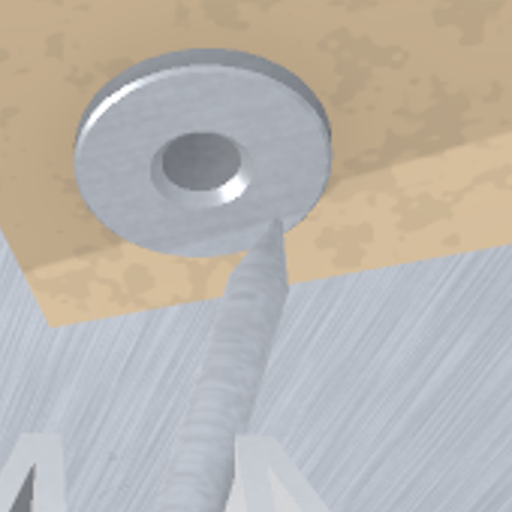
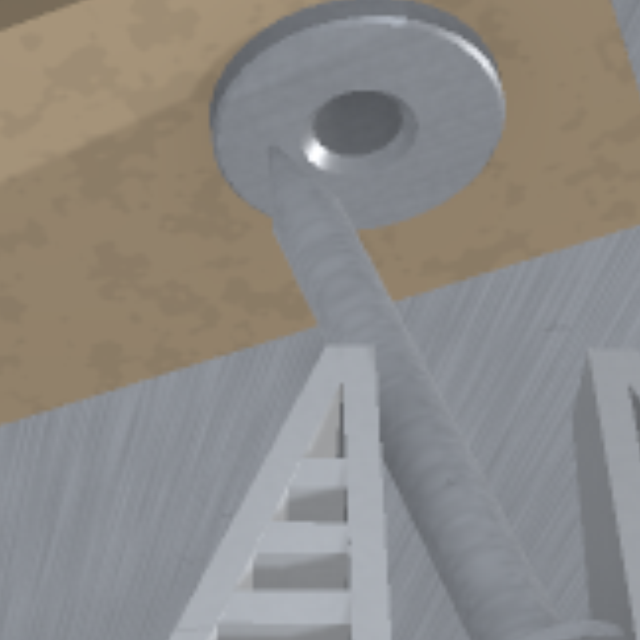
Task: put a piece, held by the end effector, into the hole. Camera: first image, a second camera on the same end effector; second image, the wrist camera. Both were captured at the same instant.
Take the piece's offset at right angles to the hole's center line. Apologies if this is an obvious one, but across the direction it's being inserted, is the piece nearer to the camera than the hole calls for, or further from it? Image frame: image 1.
further
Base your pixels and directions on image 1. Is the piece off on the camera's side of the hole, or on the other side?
the other side
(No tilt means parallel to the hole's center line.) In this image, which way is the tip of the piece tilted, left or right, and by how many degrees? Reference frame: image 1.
Right, 14 degrees
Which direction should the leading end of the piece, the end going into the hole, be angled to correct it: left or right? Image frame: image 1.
left
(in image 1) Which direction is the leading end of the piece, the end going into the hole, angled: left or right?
right
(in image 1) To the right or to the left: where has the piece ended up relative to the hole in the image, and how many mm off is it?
To the right, 6 mm
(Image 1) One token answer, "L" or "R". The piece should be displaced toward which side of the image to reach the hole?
L
